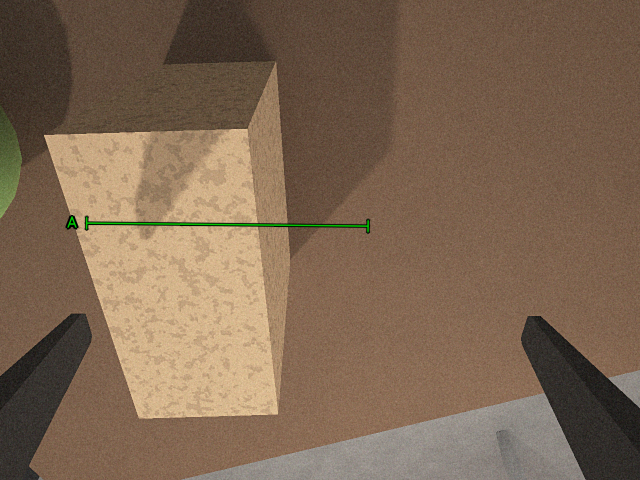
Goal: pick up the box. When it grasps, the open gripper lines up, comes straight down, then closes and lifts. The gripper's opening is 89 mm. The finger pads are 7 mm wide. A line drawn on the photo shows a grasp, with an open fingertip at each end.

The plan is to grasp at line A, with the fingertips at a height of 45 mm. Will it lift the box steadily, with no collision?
Yes.
